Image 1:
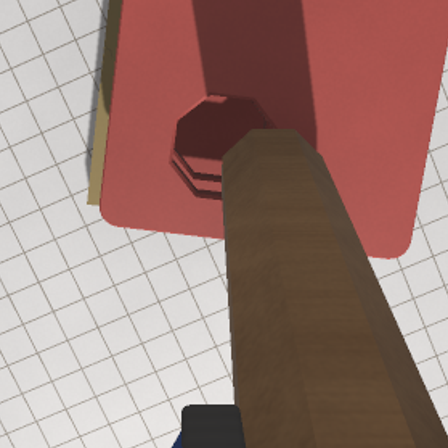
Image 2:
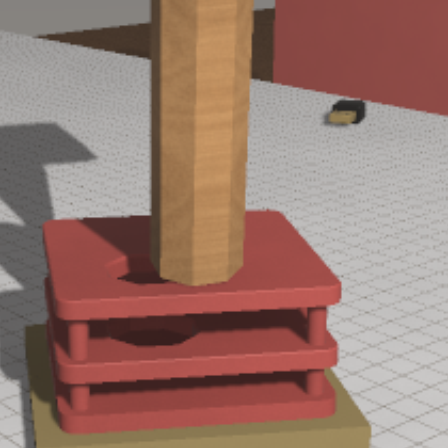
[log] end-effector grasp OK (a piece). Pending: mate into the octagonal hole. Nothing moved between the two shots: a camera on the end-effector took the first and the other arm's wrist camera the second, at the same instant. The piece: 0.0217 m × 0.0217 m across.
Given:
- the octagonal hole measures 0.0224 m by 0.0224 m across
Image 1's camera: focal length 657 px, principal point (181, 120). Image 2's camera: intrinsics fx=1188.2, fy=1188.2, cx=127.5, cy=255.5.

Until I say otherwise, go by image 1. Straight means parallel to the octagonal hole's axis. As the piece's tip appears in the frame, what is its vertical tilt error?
Tip tilted up

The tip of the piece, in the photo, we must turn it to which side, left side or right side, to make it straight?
left

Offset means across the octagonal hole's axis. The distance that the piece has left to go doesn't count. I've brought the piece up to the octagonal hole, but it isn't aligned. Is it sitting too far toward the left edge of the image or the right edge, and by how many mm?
The right edge, 10.1 mm

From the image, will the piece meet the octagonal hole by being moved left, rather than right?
Yes

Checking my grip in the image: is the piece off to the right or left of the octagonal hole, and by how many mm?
Right, 10.1 mm

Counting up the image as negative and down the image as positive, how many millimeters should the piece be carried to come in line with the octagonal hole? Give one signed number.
-5.7 mm

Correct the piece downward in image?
No
